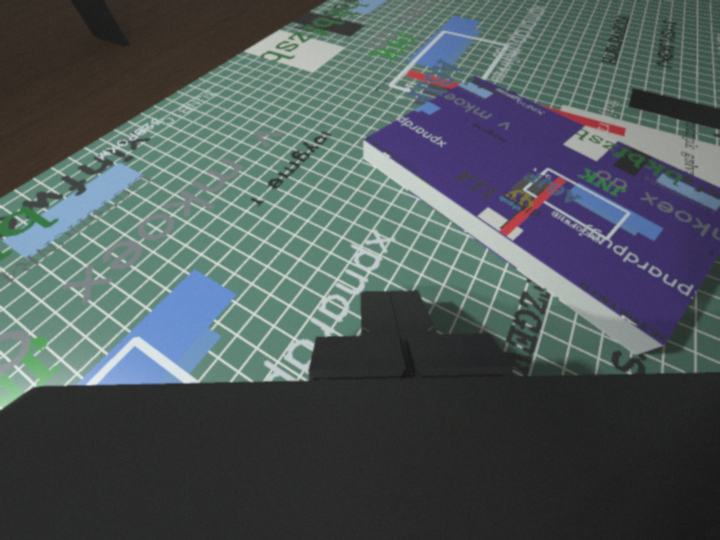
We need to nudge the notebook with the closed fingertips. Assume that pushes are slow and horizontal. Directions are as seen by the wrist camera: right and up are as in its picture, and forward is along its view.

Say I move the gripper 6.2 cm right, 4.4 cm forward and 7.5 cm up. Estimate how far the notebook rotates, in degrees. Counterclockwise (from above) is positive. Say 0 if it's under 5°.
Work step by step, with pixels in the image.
The push goes from (388, 306) to (502, 148).
In the image, it goes mostly up.
The center of mass is at (533, 177).
The push's line passes left of the center of mass.
Pushing up, left of the center of mass, turns it clockwise.
Answer: -26
